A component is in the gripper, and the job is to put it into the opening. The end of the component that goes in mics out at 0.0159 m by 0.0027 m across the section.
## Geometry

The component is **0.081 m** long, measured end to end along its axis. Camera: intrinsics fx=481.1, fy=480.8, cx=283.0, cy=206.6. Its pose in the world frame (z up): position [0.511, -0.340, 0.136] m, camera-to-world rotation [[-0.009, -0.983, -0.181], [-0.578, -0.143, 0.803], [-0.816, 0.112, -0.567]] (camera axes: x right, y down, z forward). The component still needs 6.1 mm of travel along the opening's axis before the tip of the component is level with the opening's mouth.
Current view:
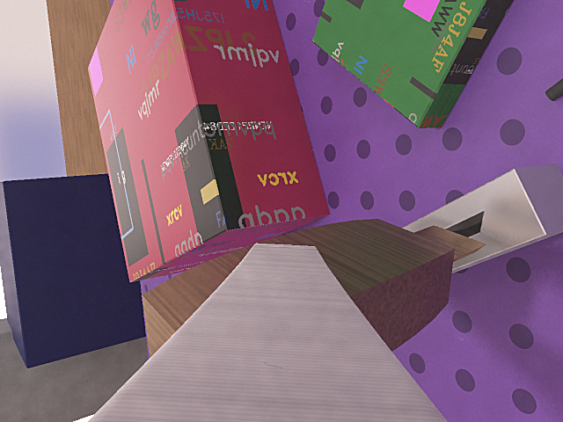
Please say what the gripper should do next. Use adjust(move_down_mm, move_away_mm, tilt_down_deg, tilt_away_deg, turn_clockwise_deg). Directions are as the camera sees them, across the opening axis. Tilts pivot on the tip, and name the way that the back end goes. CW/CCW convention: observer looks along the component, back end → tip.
adjust(-1.8, 4.4, -5, -2, -39)
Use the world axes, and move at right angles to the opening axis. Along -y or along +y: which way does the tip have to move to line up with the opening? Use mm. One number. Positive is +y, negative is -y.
+4.7
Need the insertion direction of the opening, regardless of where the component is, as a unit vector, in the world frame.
[0.00, 0.00, -1.00]
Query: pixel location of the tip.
(458, 238)
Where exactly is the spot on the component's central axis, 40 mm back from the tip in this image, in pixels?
(347, 284)
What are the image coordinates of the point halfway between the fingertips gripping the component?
(282, 305)
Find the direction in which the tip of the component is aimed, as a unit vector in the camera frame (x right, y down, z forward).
[0.80, -0.21, 0.55]
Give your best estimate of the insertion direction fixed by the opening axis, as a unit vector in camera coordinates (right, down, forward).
[0.82, -0.11, 0.57]
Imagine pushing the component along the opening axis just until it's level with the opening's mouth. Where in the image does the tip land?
(472, 235)
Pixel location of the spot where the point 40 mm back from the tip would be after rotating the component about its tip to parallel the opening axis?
(345, 266)
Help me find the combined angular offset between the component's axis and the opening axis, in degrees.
6 degrees
